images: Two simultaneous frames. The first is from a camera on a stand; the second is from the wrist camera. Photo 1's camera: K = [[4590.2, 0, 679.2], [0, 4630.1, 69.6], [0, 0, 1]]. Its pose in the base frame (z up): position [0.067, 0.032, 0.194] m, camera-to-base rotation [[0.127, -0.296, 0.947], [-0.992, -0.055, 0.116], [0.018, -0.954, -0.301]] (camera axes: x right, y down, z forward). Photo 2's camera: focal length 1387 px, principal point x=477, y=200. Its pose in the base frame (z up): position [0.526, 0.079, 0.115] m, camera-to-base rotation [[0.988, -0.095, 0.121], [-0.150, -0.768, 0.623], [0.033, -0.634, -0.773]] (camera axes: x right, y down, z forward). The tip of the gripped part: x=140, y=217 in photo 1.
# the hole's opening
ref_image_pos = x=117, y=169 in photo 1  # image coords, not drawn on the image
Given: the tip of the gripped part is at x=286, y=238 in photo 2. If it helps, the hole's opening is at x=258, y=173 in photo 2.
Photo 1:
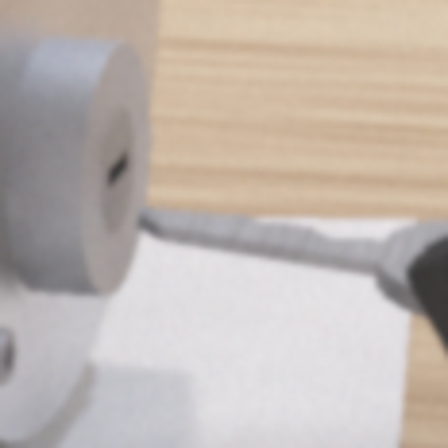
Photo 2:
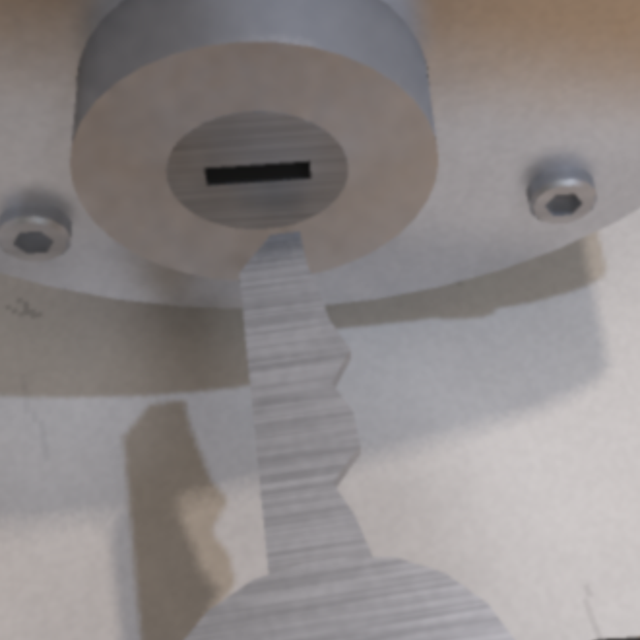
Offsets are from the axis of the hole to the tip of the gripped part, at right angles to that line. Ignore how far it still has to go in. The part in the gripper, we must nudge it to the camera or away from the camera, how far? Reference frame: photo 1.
To the camera, 3 mm.

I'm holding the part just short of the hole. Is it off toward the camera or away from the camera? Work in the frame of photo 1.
It's off away from the camera.

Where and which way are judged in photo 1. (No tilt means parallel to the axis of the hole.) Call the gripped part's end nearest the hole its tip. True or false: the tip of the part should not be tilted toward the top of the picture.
True

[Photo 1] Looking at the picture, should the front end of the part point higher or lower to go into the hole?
lower

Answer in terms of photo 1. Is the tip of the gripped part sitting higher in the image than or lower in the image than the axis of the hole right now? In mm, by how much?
lower, 5 mm

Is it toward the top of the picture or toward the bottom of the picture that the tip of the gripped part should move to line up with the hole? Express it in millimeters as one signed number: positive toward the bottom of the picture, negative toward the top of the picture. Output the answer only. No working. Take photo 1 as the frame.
-5

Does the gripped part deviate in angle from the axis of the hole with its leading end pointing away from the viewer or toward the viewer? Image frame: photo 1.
toward

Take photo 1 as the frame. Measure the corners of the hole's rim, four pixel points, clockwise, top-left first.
x=127, y=148, x=127, y=167, x=107, y=190, x=107, y=171

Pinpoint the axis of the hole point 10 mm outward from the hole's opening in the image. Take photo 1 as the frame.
x=207, y=176

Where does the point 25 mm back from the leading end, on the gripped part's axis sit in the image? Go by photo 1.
x=367, y=255

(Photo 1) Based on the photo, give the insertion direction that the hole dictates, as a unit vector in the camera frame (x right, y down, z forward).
[-0.99, -0.07, 0.15]

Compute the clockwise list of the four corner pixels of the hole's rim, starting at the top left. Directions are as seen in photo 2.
x=203, y=167, x=309, y=160, x=311, y=178, x=207, y=185

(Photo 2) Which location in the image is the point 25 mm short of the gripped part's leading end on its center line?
x=323, y=550

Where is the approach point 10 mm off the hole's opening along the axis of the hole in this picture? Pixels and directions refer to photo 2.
x=260, y=280

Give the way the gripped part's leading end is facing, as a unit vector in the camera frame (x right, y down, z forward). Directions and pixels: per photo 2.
[-0.17, -0.84, 0.52]

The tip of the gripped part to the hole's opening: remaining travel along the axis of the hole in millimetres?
2 mm

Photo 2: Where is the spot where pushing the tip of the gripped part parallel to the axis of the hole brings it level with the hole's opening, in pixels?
x=285, y=219

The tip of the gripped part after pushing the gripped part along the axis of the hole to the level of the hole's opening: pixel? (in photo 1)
x=122, y=215
